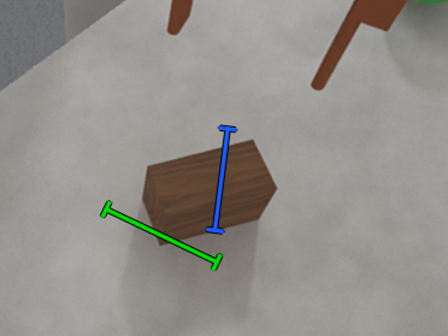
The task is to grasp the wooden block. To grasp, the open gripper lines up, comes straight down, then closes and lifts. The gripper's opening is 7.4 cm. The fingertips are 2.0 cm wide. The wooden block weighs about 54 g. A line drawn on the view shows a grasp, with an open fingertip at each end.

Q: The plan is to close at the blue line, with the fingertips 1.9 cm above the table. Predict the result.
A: It's held firmly, and lifts cleanly.
